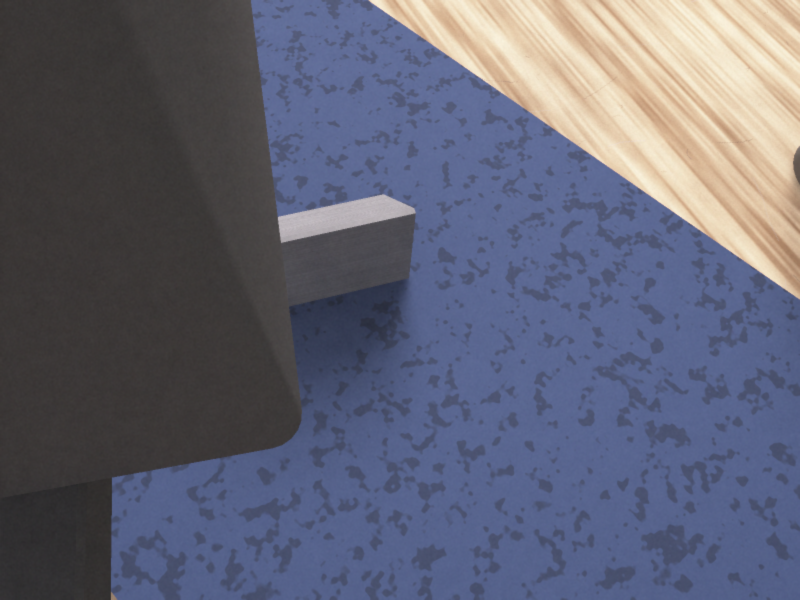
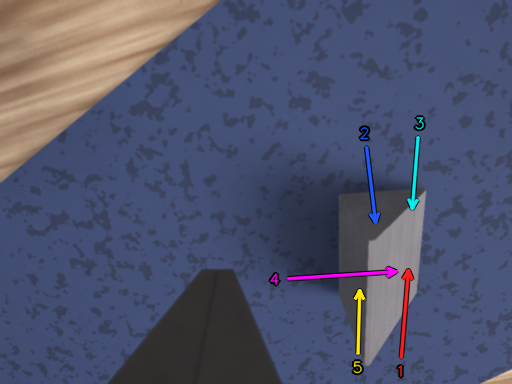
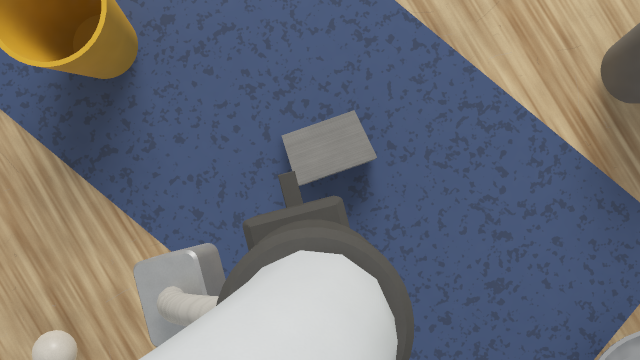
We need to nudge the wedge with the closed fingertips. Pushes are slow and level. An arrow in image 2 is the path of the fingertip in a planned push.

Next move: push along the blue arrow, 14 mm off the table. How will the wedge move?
It slides along with almost no turn.
